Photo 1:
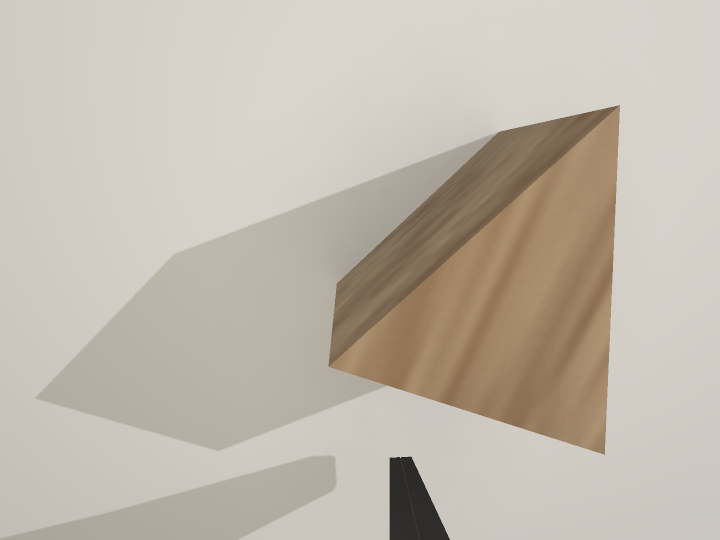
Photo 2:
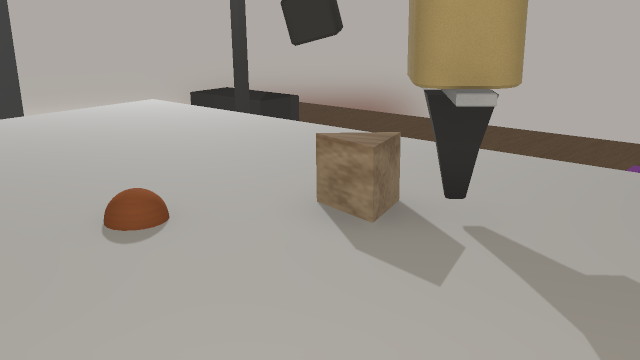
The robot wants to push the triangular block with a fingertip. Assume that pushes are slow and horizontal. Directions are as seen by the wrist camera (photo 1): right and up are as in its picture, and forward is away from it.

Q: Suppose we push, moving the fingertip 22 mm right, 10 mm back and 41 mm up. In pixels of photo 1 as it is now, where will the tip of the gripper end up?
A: (502, 313)

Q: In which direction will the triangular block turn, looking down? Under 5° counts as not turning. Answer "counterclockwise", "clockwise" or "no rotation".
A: counterclockwise
